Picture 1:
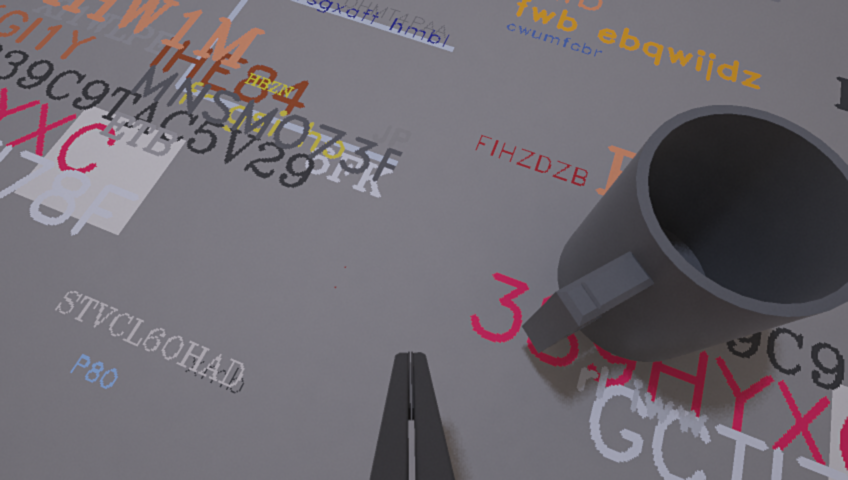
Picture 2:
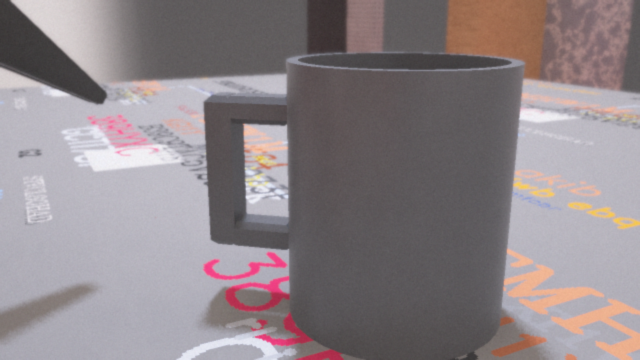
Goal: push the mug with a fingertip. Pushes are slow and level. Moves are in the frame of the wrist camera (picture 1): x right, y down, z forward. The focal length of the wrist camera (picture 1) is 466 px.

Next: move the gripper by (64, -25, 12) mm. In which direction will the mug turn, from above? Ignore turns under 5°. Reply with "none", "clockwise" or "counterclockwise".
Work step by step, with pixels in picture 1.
The push goes from (410, 357) to (616, 268).
In picture 1, it goes mostly right.
The center of mass is at (661, 263). Projected to the push's height, it's at (705, 232).
The push's line passes through the center of mass.
Pushing right, through the center of mass, slides it with almost no turn.
Answer: none
